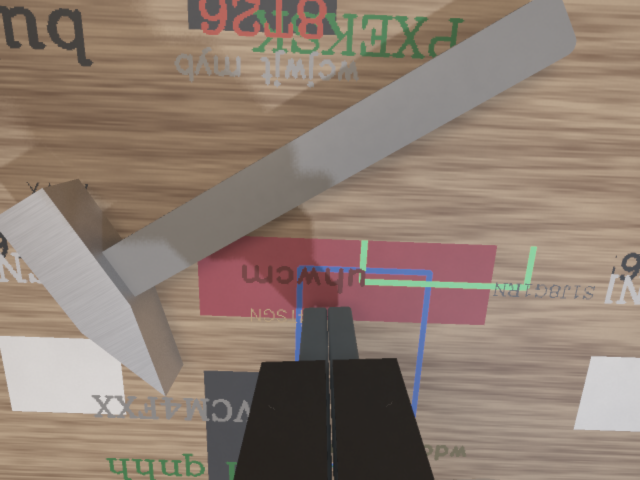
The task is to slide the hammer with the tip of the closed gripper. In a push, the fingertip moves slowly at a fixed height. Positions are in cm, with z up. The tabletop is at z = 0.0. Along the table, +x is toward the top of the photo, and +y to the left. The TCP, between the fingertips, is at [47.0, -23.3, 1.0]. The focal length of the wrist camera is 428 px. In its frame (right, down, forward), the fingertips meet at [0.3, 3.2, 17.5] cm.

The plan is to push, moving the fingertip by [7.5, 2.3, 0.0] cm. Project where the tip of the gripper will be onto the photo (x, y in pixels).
[264, 128]

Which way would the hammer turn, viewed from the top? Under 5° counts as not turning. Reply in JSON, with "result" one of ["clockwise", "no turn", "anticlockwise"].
{"result": "anticlockwise"}
